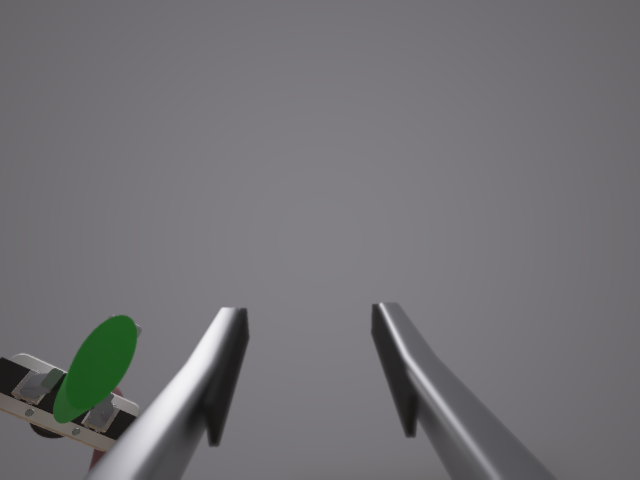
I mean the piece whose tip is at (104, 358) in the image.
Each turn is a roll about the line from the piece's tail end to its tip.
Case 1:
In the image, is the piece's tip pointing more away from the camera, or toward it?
toward
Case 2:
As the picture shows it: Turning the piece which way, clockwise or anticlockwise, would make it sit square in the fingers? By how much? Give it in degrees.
clockwise, 9 degrees
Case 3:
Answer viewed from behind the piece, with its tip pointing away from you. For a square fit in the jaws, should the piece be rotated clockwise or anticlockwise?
anticlockwise
